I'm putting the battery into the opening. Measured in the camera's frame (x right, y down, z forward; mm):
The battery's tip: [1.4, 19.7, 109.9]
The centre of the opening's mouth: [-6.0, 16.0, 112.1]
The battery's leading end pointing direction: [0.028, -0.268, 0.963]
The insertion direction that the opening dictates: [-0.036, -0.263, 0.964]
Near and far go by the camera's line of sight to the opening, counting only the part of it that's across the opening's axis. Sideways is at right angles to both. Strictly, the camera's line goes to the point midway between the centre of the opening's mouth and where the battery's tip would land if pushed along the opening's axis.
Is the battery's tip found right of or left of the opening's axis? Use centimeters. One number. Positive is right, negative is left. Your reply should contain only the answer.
0.72
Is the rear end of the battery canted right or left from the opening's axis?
left
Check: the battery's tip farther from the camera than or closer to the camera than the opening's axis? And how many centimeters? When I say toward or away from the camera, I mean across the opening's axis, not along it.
farther, 0.32 cm
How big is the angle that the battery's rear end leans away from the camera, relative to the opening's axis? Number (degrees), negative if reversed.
0
